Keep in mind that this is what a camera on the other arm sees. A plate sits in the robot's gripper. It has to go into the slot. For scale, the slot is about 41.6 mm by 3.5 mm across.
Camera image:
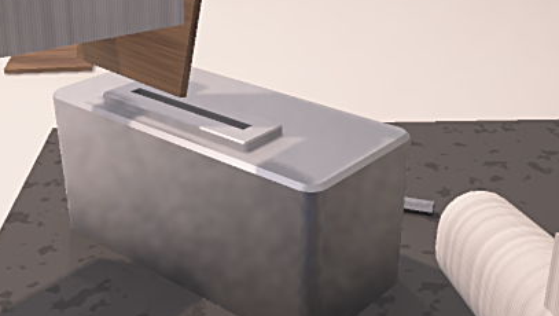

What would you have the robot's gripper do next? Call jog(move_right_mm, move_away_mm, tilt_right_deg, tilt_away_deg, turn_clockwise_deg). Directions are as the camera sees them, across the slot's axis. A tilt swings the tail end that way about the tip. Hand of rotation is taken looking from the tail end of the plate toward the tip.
jog(14.8, -5.0, -12, -8, 0)
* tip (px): (128, 77)
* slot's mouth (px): (188, 107)
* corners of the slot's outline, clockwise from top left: (130, 91), (139, 87), (252, 125), (243, 129)
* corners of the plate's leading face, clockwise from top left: (75, 58), (82, 58), (186, 97), (179, 97)
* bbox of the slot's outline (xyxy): [130, 87, 252, 129]
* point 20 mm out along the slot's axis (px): (184, 32)
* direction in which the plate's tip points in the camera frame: [-0.19, 0.93, 0.31]
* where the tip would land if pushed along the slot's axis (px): (130, 103)
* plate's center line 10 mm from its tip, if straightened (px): (124, 39)
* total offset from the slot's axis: 15.7 mm
